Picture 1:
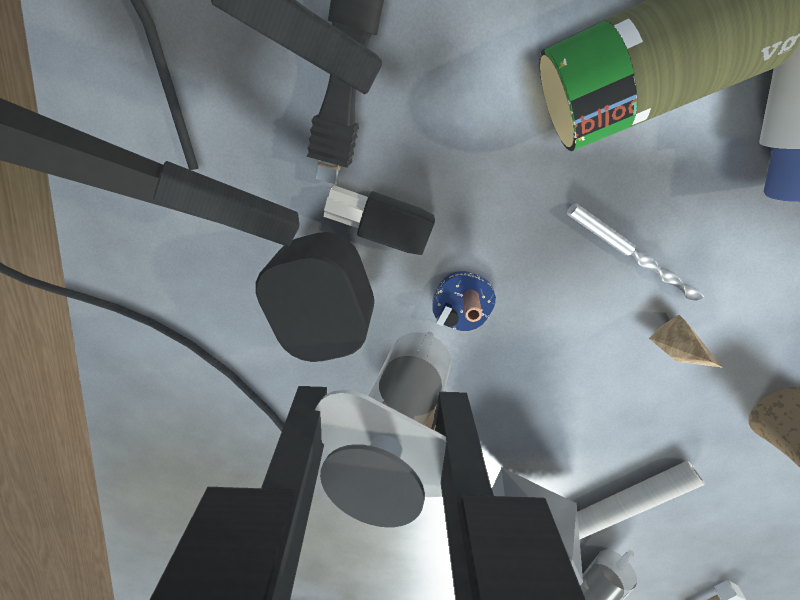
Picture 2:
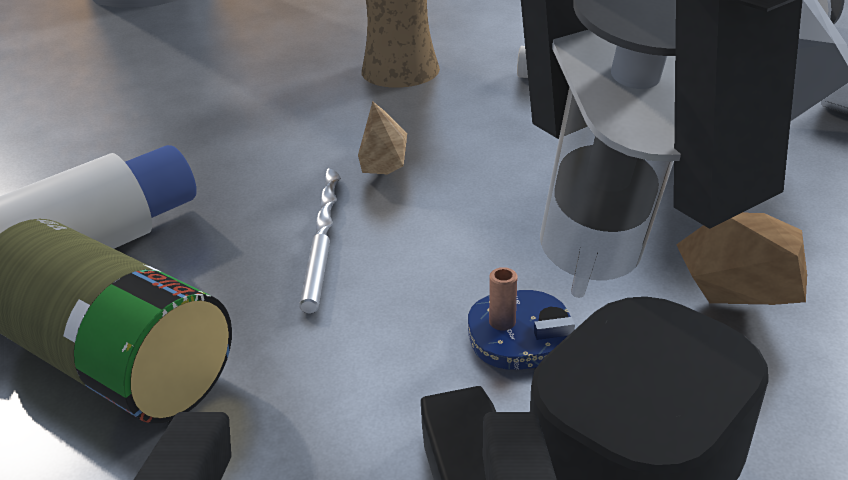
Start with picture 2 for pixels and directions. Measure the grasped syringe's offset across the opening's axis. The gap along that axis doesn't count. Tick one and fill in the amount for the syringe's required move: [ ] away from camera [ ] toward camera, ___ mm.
Away from camera, 7.4 mm

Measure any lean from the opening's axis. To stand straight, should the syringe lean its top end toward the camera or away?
away

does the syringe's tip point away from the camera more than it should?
yes

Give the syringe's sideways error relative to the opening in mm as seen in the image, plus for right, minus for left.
+18.6 mm

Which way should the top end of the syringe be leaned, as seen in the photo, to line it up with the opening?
Left

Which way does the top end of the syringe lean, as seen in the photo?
Right
